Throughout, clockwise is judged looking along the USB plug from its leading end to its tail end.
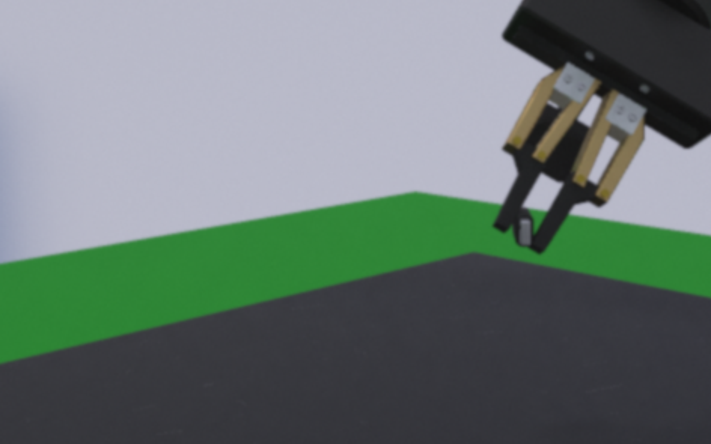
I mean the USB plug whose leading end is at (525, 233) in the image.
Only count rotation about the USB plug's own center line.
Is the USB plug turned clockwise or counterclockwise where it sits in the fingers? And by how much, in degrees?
31 degrees counterclockwise
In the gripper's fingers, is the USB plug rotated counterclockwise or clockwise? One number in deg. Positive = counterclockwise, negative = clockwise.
31
